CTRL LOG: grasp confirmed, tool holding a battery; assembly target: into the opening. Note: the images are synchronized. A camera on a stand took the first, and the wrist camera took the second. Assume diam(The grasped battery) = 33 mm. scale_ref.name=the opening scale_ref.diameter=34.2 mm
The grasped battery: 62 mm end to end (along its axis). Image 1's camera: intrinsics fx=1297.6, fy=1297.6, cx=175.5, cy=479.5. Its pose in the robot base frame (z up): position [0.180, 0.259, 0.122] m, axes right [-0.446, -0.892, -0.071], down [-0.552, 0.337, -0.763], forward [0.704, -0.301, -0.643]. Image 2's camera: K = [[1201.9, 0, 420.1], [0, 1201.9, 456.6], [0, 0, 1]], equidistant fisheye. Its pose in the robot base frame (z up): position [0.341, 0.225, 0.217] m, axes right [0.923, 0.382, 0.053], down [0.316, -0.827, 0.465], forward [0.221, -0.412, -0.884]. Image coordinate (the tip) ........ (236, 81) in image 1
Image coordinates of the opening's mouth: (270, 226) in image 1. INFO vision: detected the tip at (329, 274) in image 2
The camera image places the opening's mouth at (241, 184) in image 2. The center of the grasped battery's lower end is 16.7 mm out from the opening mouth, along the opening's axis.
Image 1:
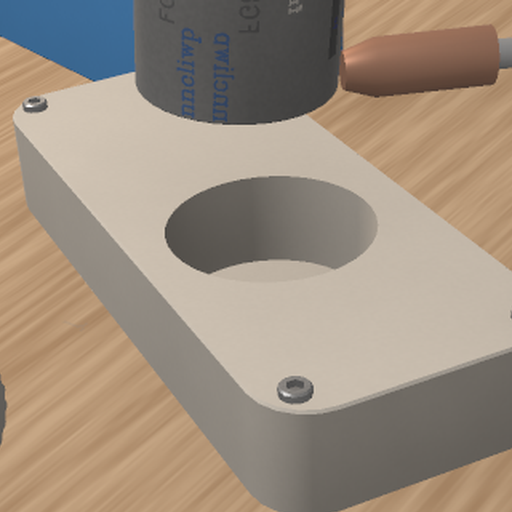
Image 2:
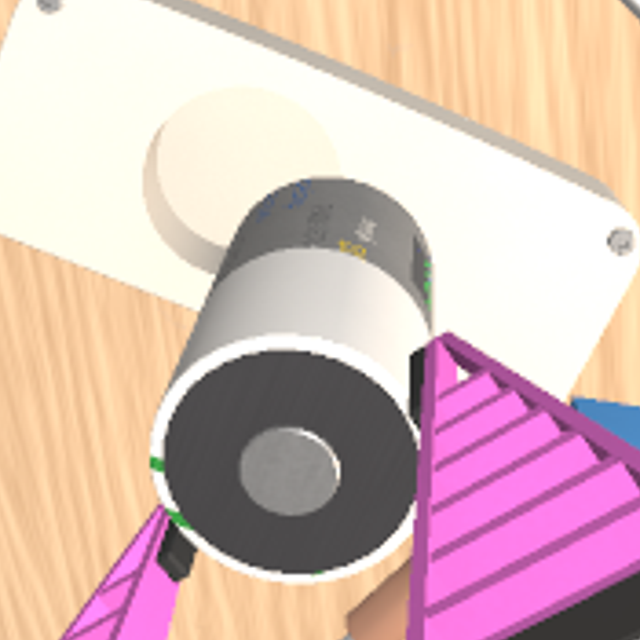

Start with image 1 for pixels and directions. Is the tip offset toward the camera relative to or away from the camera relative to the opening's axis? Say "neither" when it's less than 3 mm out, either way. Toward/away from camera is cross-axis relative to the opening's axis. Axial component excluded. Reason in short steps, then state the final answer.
Image 1: tip at (236, 81), opening at (270, 226)
Image 2: tip at (329, 274), opening at (241, 184)
Let g be the gap along the axis, d the offset away from image 1's camera, and s the offset to the right in image 1
s ≈ -4.7 mm
In image 1 it looks 23.3 mm out along the axis: 0.87 g + 0.49 d + 0.01 s = 23.3
In image 2 it looks 18.0 mm across the axis (right is positive): 0.87 d - 0.49 s = 18.0
Solving: g = 16.7 mm, d = 18.0 mm
Answer: away

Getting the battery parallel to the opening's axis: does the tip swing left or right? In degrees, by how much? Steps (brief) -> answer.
Tip at (236, 81)
10 mm back along its center line: (238, 21)
If it were straight, that would be at (233, 20)
The difference has a component of 4.4 px right
At about 6.34 px/mm, that's 4.4 / 6.34 = 0.7 mm
Its rear end leans asin(0.7 / 10) = 4° that way, so its tip points left
Answer: right, 4°
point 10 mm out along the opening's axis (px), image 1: (269, 168)
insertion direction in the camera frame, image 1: [0.07, 0.76, 0.64]
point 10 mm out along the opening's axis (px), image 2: (235, 200)
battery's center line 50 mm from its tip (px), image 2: (299, 422)
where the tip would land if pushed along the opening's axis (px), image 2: (331, 243)
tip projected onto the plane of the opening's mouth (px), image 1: (240, 175)

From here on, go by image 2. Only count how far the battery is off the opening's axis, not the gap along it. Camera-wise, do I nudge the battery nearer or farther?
nearer

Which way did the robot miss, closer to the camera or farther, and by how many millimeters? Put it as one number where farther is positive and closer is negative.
+7.5 mm
